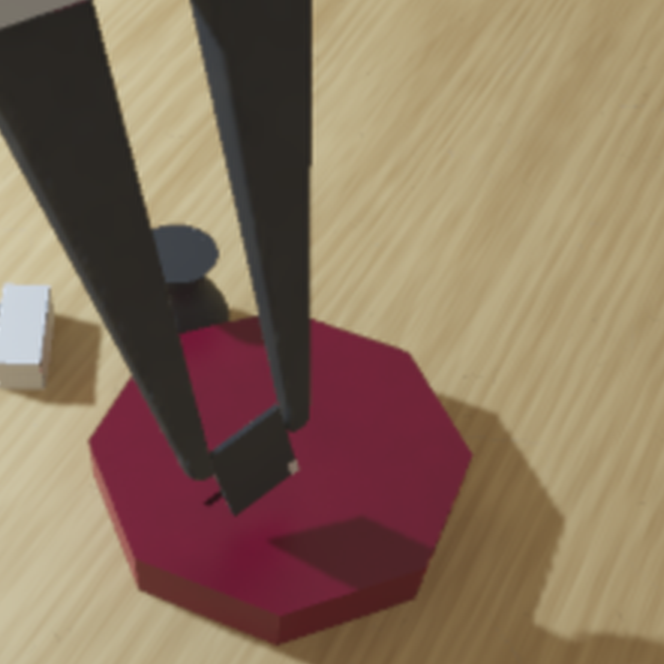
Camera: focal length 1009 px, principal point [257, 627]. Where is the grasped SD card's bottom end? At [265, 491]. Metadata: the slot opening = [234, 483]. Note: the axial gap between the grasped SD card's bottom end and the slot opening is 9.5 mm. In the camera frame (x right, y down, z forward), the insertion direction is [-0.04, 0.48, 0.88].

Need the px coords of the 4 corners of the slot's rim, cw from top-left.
[203, 502], [260, 459], [265, 464], [208, 507]
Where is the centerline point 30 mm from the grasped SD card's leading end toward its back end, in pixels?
[243, 435]
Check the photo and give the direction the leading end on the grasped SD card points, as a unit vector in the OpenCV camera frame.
[0.20, 0.38, 0.90]
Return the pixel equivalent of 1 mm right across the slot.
3.2
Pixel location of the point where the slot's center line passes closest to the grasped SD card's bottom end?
[235, 464]
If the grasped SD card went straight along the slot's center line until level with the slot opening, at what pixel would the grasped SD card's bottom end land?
[263, 509]
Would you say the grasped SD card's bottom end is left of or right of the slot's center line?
right
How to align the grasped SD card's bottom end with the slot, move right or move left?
left
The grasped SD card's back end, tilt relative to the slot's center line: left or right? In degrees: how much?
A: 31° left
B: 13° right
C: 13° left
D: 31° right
C
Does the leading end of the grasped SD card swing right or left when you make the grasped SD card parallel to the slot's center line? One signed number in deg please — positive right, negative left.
-13
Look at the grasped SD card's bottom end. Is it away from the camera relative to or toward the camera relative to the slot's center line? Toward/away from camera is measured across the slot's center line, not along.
toward
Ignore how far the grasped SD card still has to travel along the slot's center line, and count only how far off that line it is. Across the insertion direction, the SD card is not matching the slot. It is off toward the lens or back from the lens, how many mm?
Toward the lens, 9.5 mm.
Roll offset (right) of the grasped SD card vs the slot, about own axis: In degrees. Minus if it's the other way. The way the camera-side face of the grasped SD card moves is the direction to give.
-9
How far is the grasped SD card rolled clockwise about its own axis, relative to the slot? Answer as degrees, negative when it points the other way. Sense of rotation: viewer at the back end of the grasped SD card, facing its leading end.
9
